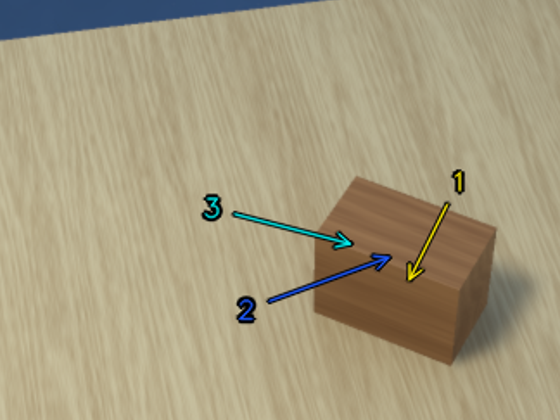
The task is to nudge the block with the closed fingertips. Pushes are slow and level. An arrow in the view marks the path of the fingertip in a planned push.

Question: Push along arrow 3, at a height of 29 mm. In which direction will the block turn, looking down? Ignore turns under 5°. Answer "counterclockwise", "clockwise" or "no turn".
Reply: no turn
